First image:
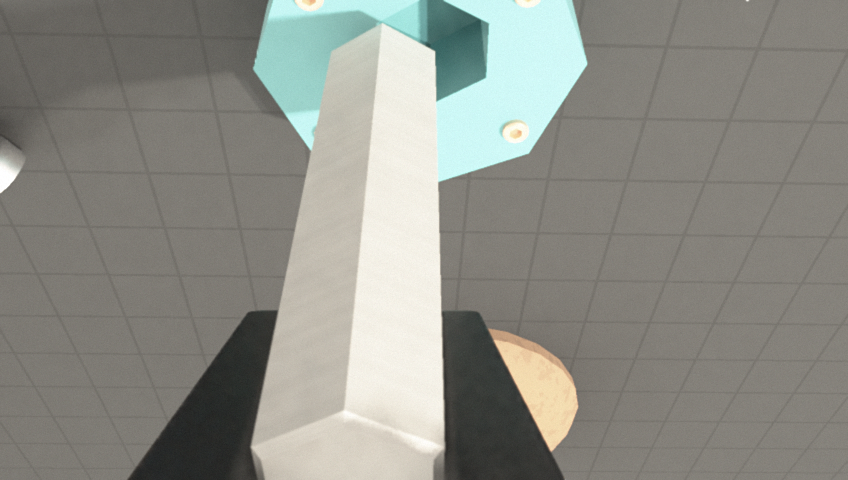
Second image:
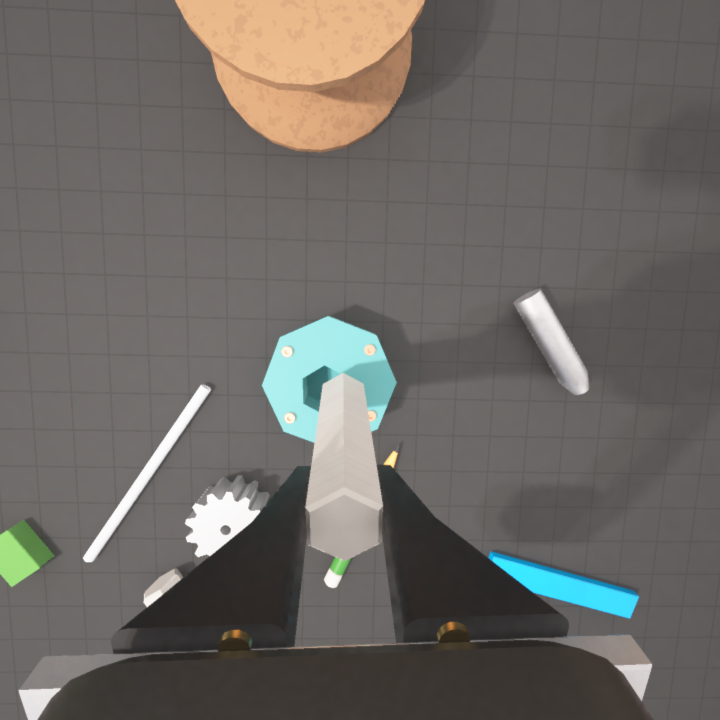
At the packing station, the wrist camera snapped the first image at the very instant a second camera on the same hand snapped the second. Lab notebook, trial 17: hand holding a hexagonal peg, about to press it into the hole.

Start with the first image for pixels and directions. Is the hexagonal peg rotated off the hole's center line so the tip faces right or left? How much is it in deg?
Right, 1°
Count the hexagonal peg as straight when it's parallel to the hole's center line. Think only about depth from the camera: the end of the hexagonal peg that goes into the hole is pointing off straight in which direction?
Away from the camera
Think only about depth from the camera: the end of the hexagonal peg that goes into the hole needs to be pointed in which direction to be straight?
Toward the camera
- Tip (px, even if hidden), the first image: (384, 75)
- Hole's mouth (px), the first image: (431, 52)
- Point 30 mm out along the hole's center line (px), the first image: (433, 147)
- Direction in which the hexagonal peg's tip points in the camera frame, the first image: [0.00, -0.62, 0.78]
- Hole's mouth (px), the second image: (325, 390)
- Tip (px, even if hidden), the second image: (343, 394)
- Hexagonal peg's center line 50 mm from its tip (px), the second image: (343, 441)
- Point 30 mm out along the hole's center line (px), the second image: (321, 403)
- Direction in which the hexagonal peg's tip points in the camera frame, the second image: [-0.04, -0.28, 0.96]
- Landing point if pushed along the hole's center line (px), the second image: (343, 390)
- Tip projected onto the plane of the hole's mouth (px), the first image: (385, 51)
